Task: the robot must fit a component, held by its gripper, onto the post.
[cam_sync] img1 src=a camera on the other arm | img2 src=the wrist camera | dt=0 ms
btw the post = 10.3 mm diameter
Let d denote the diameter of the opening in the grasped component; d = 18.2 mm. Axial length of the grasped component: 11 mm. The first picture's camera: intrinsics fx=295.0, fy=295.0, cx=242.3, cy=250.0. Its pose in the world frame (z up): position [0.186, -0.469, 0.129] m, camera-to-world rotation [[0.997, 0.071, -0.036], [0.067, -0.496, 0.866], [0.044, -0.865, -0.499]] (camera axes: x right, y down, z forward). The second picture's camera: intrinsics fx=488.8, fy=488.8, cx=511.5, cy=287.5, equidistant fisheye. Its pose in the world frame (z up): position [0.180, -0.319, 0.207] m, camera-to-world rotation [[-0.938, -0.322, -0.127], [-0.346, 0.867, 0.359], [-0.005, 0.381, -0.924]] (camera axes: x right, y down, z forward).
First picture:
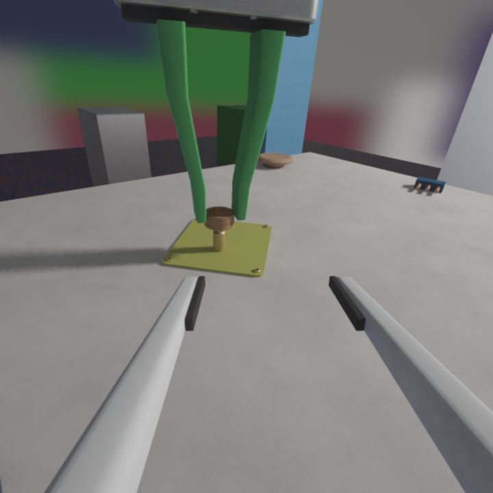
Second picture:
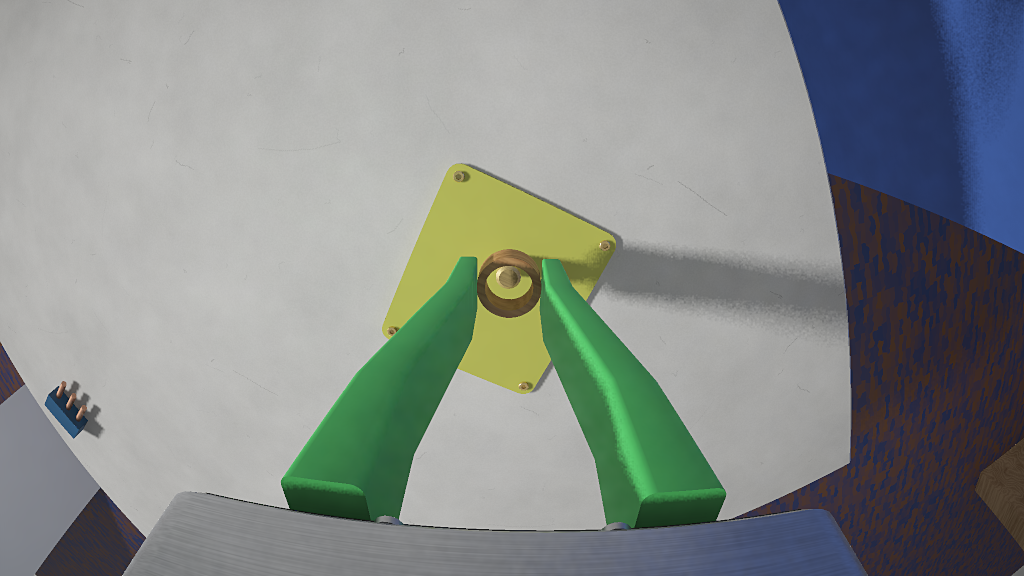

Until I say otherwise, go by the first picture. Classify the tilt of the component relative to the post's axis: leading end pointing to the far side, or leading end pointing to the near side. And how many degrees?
0°
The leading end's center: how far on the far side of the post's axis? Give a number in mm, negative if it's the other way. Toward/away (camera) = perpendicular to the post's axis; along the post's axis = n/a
-3
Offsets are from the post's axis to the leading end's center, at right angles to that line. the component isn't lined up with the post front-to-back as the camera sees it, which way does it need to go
back, away from the camera
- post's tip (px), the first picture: (219, 230)
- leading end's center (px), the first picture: (219, 224)
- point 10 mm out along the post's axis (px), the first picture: (219, 219)
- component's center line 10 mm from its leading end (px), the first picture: (219, 212)
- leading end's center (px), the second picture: (509, 278)
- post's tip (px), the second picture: (508, 278)
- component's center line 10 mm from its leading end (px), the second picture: (509, 287)
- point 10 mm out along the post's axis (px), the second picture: (508, 287)
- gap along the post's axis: 7 mm
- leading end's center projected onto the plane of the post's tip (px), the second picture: (509, 272)
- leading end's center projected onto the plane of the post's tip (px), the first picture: (219, 231)
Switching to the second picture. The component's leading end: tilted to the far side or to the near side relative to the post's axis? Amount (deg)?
0°
